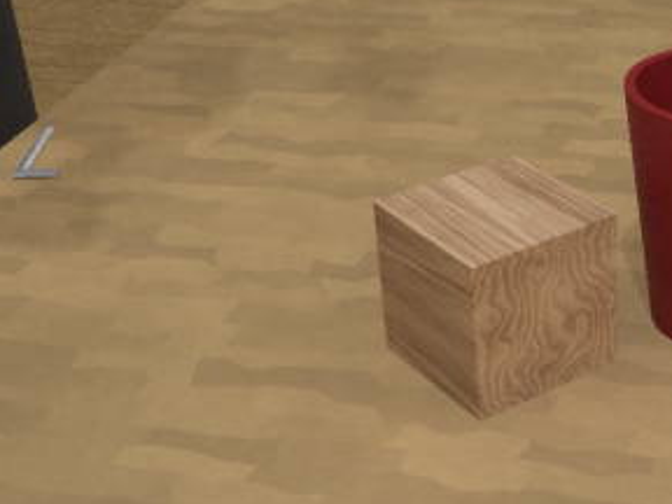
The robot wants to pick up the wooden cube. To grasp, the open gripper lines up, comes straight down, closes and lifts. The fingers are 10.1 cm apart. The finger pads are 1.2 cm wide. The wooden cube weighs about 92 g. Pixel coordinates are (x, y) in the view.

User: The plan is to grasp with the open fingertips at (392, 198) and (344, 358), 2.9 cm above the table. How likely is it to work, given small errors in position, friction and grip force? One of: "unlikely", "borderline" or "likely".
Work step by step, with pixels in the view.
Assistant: Way in: clear.
The fingers overlap it by 2.5 cm from their tips.
They meet a corner or a slope.
That's too steep for friction to hold.
Answer: unlikely
